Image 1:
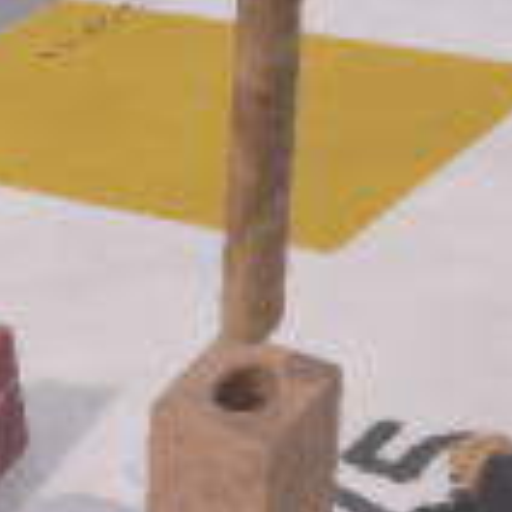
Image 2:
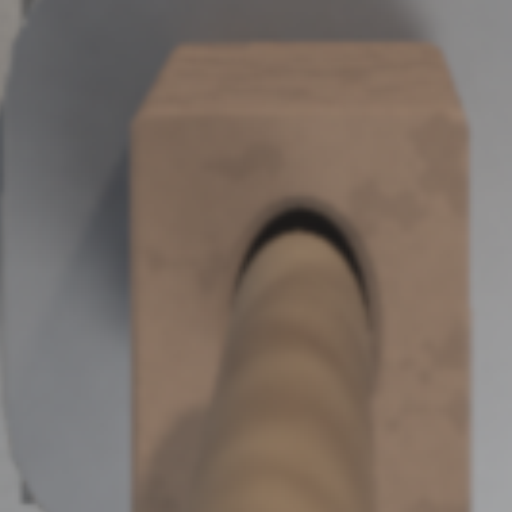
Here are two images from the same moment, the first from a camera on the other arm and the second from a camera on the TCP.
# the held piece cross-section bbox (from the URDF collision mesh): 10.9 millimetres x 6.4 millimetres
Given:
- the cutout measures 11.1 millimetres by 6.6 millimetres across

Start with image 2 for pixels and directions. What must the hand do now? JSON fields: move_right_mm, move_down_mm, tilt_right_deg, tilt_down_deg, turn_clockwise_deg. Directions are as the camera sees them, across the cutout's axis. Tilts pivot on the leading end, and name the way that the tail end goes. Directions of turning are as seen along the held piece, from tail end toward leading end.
{"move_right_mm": 0.0, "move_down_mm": 0.0, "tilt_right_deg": 0, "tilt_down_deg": 0, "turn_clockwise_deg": 0}

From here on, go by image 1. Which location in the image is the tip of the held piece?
(251, 327)

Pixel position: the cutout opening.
(248, 385)

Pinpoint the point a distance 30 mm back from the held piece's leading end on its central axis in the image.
(264, 98)

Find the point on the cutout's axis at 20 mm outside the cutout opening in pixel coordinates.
(256, 235)

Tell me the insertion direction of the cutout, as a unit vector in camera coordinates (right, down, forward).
[-0.01, 0.95, 0.32]

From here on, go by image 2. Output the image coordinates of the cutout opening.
(300, 327)

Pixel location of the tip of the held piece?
(298, 354)

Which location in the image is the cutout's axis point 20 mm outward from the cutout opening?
(295, 402)

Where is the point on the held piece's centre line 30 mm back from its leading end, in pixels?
(287, 484)

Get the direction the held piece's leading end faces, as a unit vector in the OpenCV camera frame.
[-0.01, 0.09, 1.00]

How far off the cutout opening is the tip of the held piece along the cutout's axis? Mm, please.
7.8 mm

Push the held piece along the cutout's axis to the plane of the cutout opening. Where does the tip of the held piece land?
(300, 327)

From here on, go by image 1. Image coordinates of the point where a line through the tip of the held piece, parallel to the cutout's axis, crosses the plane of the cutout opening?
(248, 385)
